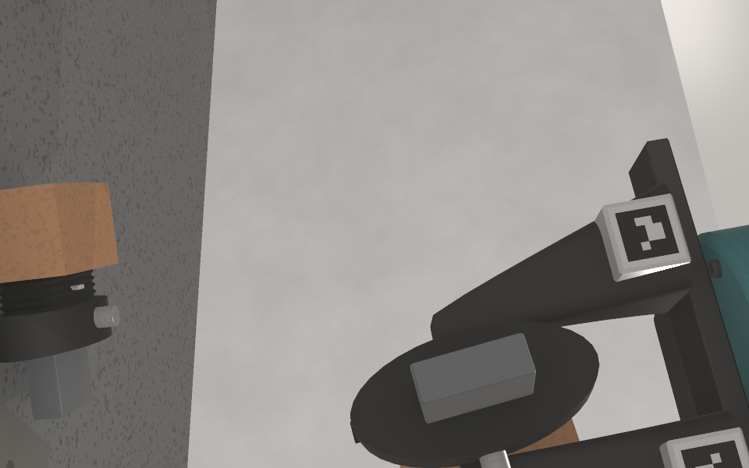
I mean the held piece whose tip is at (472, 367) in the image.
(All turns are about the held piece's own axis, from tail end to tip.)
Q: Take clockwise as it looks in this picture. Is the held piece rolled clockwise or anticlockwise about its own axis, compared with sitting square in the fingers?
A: Anticlockwise

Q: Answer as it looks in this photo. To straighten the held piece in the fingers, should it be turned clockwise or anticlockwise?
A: Clockwise
